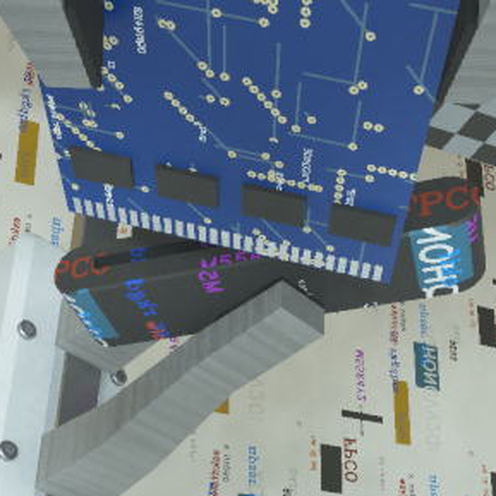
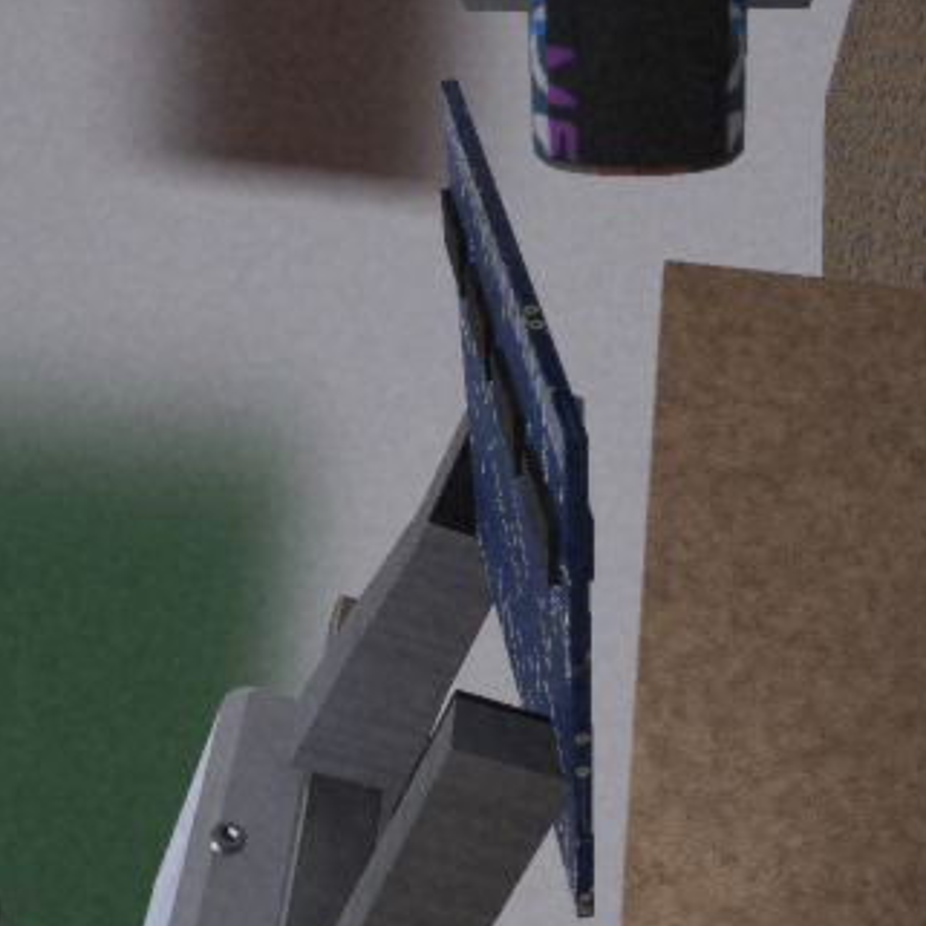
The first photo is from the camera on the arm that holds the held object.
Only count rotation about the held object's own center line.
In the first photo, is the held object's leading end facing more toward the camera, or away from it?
Away
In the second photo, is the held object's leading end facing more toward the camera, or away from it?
Toward
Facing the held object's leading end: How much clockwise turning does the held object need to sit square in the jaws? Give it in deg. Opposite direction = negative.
13
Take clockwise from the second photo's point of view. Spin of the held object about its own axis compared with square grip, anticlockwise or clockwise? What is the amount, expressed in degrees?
Anticlockwise, 13°
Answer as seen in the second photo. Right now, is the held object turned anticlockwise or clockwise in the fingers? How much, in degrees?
Anticlockwise, 13°
